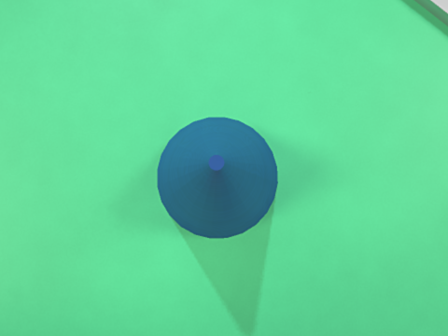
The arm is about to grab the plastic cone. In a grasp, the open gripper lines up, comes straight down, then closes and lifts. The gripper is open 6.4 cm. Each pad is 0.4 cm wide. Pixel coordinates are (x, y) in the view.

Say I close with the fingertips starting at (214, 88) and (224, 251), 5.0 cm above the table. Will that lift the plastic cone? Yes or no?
Yes
